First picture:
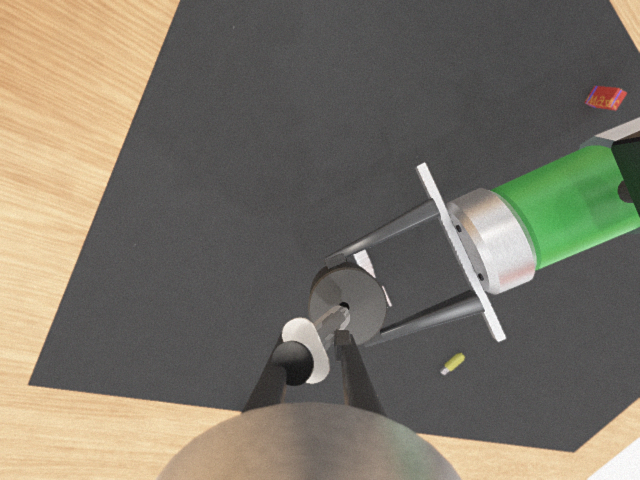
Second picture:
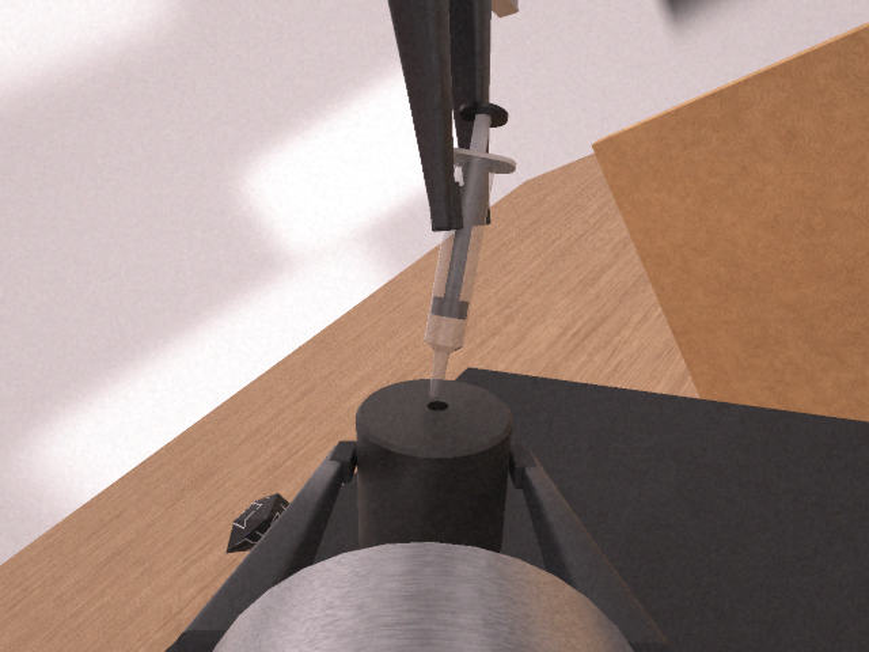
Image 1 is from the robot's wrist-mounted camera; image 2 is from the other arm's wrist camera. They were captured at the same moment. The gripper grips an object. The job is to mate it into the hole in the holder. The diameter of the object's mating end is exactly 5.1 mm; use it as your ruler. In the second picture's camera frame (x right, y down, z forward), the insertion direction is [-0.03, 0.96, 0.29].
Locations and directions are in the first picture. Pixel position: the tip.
(345, 310)

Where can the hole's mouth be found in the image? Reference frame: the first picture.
(343, 307)

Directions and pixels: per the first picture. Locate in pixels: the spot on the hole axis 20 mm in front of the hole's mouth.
(346, 315)

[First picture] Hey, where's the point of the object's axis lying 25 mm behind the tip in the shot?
(336, 319)

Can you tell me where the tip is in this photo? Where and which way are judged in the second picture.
(434, 397)

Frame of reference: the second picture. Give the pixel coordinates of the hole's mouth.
(437, 405)

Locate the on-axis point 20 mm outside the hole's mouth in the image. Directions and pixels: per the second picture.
(439, 351)

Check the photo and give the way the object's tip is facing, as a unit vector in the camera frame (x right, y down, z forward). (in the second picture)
[-0.17, 0.98, 0.05]

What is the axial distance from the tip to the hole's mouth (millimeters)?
3.3

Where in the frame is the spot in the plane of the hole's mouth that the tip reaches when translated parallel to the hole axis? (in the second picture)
(433, 406)

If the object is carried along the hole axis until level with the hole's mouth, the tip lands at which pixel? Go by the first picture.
(344, 309)

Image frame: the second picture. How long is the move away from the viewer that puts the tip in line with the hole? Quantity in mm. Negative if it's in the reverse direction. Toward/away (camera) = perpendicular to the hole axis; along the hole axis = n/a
0.2

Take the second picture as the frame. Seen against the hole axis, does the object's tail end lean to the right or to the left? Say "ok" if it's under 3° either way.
right

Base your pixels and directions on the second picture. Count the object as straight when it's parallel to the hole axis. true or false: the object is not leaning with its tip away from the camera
true

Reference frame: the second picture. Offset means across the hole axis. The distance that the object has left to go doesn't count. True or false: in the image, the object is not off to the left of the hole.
False

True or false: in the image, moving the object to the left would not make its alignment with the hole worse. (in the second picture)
False
